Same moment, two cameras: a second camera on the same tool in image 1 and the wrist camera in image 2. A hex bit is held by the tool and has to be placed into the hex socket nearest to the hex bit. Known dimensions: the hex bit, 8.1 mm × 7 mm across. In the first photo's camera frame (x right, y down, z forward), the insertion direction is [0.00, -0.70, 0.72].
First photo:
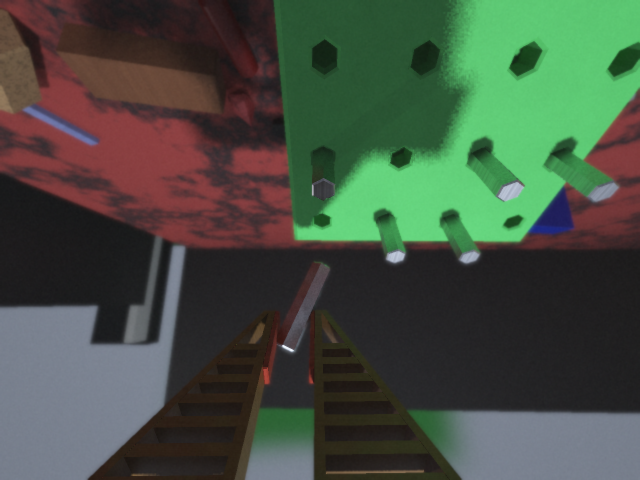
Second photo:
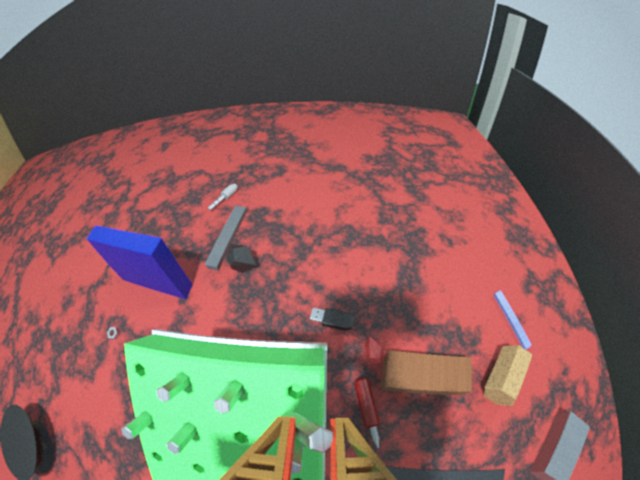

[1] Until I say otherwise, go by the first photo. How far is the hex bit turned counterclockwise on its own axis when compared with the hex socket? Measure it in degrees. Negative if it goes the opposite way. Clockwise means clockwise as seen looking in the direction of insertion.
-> 0

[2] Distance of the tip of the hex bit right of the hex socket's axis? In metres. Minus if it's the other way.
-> 0.0000

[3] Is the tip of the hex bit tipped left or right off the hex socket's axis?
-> right

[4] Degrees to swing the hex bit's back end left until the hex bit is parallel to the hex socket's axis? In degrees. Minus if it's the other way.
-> -24

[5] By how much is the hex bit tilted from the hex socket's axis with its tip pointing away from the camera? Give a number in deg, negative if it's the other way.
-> -18

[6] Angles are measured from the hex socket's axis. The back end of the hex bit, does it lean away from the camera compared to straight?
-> Yes
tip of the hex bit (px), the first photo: (322, 266)
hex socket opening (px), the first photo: (322, 221)
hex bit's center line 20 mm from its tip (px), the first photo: (298, 316)
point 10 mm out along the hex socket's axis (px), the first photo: (322, 237)
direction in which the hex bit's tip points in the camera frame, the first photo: [0.40, -0.81, 0.43]
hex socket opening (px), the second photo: (295, 392)
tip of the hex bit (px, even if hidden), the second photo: (289, 419)
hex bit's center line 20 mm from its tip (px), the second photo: (308, 432)
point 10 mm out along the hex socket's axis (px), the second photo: (293, 401)
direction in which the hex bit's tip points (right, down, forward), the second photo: [-0.40, 0.37, 0.84]
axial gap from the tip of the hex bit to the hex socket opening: 0.0258 m
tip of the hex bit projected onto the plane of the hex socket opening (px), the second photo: (295, 392)
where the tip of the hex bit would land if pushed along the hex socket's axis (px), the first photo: (322, 221)

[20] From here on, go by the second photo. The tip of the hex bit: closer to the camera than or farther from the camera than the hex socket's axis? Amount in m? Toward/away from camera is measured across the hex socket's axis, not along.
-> 0.0000 m
